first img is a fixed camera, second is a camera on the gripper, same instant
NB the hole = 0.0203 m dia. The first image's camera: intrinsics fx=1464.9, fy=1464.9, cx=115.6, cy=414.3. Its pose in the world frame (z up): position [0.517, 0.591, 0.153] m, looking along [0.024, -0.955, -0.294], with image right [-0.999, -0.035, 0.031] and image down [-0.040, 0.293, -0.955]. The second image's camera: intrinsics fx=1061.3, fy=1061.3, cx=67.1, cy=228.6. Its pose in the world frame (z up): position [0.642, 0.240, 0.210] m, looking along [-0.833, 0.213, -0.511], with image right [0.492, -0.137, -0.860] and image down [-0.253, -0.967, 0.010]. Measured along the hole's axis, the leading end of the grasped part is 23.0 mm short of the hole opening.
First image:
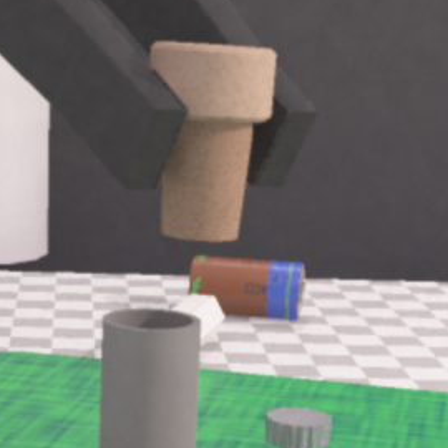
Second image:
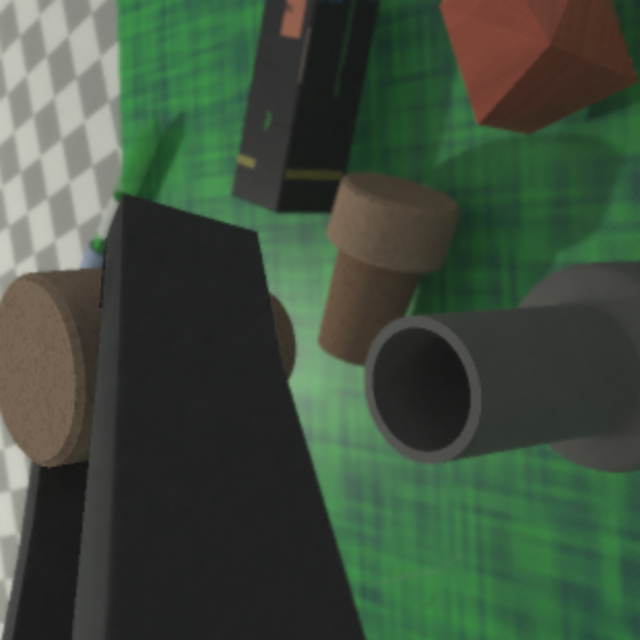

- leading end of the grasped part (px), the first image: (199, 234)
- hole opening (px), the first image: (151, 319)
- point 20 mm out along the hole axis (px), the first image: (155, 237)
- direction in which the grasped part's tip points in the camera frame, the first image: [-0.06, 0.96, 0.27]
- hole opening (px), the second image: (419, 389)
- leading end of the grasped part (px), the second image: (259, 341)
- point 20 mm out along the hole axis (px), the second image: (330, 400)
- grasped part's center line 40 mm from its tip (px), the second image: (44, 368)
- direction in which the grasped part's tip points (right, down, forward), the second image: [0.87, -0.04, 0.49]
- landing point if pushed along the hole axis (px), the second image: (360, 333)
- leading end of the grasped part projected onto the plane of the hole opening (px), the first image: (194, 331)
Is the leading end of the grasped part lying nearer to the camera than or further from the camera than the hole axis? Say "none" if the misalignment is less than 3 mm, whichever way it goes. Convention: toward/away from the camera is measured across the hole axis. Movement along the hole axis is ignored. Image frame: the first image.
nearer
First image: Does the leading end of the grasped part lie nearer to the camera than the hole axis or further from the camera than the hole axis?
nearer
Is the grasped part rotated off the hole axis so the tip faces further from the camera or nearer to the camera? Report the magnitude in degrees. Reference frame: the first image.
nearer, 2 degrees
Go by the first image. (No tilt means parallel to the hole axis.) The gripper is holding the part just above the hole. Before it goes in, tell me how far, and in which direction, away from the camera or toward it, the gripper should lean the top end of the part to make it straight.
2 degrees, toward the camera
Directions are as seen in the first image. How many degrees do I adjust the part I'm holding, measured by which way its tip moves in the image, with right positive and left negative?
2°
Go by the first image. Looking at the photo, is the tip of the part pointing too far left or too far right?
It's pointing too far left.
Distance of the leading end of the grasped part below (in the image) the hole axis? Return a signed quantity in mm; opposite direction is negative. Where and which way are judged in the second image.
-10.3
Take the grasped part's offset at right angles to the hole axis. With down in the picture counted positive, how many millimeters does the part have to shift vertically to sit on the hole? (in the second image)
10.3 mm
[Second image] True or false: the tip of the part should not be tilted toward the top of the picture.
True
